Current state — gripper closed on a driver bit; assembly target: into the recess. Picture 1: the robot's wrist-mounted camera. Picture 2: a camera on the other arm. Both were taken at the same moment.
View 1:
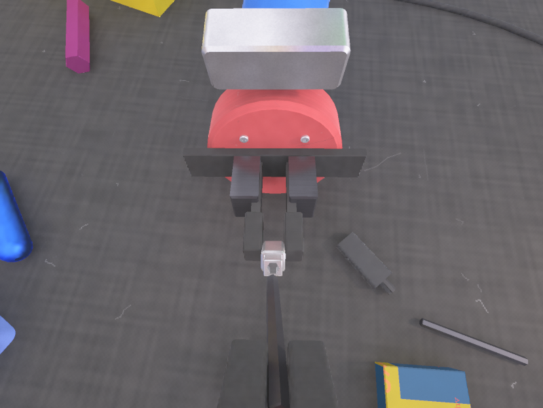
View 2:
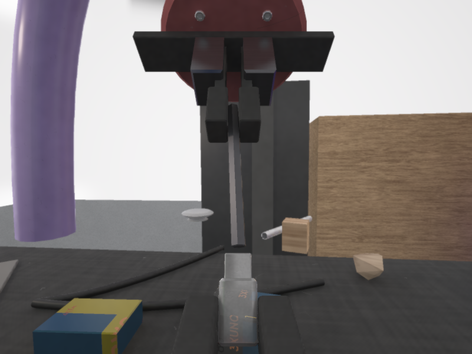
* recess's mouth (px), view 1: (272,268)
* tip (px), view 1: (272,279)
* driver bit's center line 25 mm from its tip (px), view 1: (273,311)
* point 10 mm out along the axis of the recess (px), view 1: (272,278)
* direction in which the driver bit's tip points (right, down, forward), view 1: [-0.02, -0.17, 0.99]
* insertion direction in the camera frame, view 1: [0.02, -0.17, 0.99]
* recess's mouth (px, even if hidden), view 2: (237,254)
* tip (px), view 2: (238,246)
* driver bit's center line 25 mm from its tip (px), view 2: (235,181)
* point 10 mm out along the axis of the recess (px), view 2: (237,224)
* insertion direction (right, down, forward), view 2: [0.00, 0.89, -0.46]
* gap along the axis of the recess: 3.4 mm
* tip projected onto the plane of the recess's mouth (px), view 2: (238,256)
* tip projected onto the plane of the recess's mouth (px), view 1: (272,276)
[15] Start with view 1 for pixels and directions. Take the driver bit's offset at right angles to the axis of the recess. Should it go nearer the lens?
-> Yes
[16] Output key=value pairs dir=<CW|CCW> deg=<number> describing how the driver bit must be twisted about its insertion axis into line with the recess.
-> dir=CW deg=21.8
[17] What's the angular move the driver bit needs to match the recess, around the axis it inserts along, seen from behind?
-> 21.8 degrees clockwise
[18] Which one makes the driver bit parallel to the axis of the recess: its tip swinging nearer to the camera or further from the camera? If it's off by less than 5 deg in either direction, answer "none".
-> none
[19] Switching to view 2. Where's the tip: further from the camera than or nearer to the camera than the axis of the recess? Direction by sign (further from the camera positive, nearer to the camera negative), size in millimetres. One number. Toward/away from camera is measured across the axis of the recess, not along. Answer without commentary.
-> 3.7
